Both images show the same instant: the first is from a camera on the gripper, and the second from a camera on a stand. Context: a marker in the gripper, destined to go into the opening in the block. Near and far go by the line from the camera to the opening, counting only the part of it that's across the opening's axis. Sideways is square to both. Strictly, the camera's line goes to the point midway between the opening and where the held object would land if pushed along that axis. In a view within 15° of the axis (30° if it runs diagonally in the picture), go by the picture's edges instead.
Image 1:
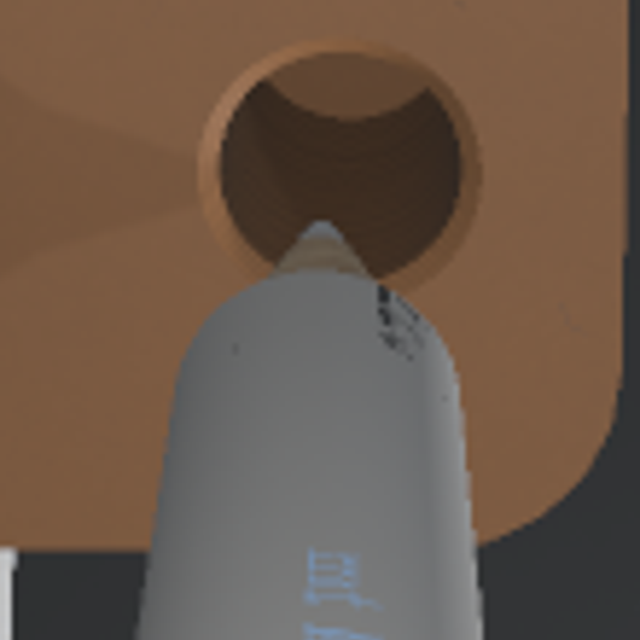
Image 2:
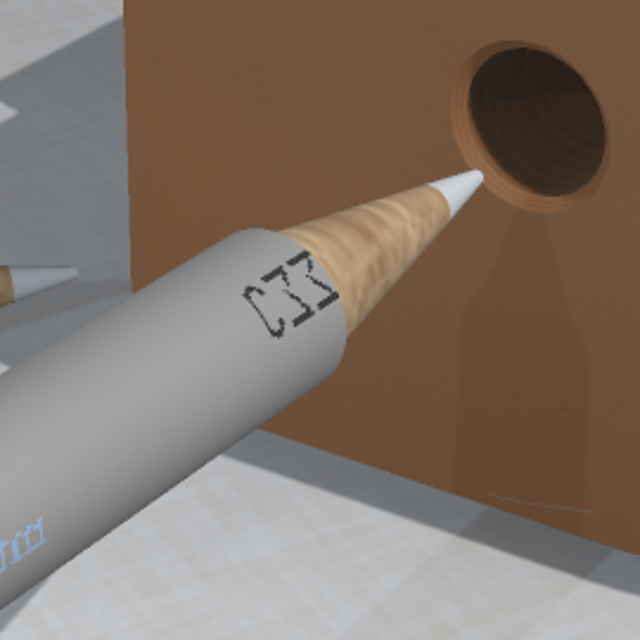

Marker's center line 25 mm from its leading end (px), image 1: (317, 373)
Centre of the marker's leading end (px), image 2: (476, 176)
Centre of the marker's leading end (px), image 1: (321, 231)
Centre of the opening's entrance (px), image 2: (529, 127)
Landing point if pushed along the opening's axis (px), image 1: (325, 180)
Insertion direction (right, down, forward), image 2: [0.45, -0.31, 0.84]
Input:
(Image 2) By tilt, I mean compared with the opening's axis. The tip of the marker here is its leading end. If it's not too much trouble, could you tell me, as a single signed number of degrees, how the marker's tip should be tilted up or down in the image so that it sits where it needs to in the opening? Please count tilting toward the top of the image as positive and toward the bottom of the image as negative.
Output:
+2°
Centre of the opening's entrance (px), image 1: (339, 175)
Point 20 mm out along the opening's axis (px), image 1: (333, 282)
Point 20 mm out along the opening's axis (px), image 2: (413, 210)
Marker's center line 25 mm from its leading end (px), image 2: (312, 284)
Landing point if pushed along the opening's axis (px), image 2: (532, 136)
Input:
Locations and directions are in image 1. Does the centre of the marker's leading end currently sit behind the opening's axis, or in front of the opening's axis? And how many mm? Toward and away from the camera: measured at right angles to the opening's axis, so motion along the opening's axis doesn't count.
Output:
0.4 mm behind
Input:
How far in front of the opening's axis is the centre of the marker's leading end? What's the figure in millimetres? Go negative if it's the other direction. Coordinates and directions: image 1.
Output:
-0.4
